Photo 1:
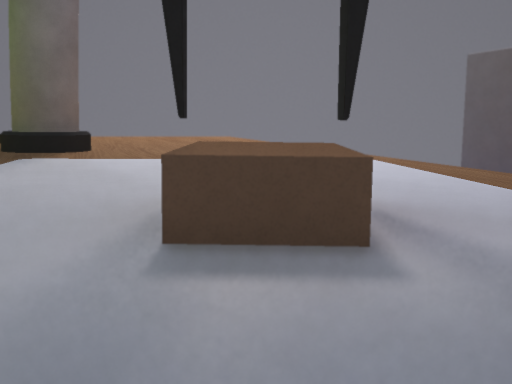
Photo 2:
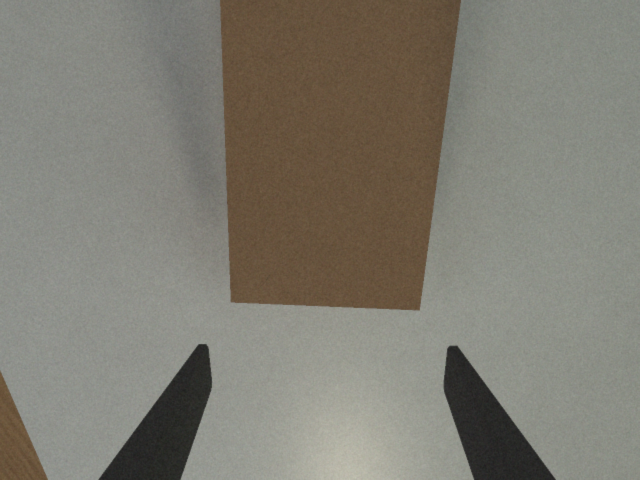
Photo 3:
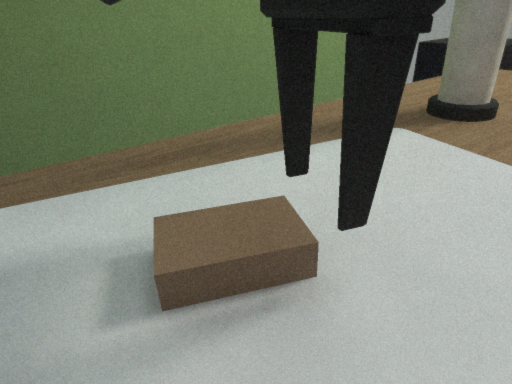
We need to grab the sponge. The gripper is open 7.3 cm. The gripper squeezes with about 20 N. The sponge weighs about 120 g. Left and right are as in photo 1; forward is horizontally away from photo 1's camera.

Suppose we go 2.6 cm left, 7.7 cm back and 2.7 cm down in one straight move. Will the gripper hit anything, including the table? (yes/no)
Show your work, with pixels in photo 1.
Path of the gripper's tip: [263, 119] to [189, 198]
Height above the table: 3.6 cm to 0.9 cm
After 3.3 cm, a finger hits the sponge at [329, 145].
Answer: yes
